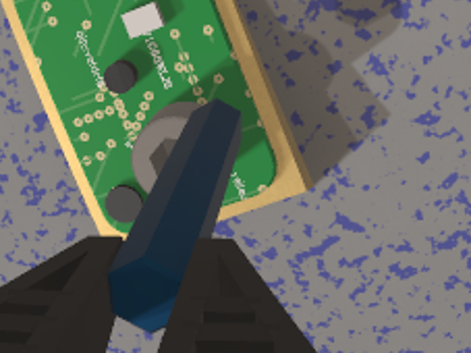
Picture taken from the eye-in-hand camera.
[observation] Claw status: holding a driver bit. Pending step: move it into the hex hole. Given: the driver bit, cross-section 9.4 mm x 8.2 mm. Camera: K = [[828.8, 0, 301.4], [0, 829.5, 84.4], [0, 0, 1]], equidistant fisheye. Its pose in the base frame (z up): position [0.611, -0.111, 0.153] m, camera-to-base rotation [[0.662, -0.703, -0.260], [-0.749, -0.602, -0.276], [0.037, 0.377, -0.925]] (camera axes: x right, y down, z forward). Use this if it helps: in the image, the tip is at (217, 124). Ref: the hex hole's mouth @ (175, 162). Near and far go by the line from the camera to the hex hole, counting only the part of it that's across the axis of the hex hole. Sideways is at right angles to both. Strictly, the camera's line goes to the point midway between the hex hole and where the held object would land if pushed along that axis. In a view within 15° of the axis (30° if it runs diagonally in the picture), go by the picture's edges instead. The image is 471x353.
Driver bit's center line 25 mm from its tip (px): (194, 179)
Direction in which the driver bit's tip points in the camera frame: [0.03, -0.26, 0.96]
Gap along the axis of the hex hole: 6 mm
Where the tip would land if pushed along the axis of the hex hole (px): (221, 115)
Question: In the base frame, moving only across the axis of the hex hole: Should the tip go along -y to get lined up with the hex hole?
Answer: No
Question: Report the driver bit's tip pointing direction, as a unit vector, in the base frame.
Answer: [-0.04, -0.13, -0.99]
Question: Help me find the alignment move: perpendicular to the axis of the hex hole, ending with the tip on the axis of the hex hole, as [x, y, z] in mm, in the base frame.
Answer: [-12.0, 0.8, 1.0]
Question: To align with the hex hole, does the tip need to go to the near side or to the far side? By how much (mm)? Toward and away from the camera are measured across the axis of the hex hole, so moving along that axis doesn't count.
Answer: Far side, 12 mm
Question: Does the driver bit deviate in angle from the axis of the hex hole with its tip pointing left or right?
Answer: Left
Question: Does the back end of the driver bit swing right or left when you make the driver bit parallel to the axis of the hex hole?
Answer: Left
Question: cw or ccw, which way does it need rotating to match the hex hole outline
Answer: ccw
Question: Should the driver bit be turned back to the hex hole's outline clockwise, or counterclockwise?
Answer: counterclockwise
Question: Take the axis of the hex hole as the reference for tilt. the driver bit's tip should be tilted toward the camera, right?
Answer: no
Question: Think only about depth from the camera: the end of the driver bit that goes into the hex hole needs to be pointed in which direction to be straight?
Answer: Away from the camera
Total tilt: 3°
